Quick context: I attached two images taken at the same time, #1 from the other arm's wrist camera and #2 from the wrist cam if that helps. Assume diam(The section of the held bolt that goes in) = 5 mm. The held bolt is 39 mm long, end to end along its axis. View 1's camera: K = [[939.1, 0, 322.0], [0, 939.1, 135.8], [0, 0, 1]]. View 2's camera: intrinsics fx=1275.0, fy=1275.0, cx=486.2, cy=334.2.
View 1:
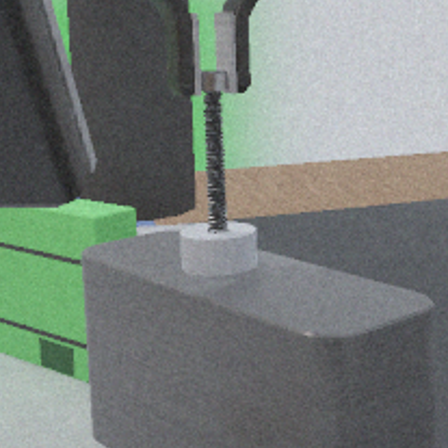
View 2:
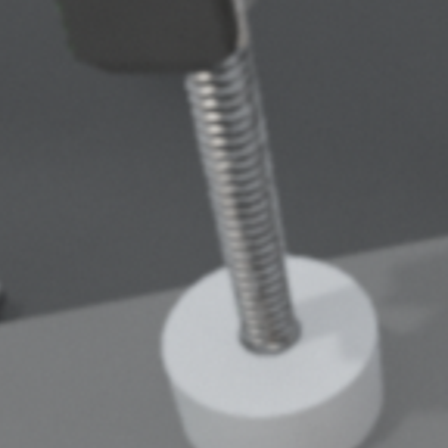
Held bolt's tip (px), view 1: x=218, y=229
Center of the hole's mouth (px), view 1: x=218, y=230
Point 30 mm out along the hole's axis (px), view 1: x=213, y=110
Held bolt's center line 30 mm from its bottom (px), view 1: x=213, y=109
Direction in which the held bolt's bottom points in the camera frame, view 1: [0.03, 0.99, 0.13]
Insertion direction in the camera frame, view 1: [0.03, 0.99, 0.13]
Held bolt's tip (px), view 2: x=269, y=331
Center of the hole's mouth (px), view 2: x=270, y=332
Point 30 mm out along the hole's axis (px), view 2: x=215, y=50
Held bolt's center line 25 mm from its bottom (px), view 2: x=226, y=105
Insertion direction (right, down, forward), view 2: [0.00, 0.66, 0.75]
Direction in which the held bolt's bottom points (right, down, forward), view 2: [0.00, 0.66, 0.75]
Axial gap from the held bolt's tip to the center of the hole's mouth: 0.01 cm
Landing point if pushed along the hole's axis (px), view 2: x=270, y=332
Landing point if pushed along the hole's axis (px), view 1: x=218, y=230
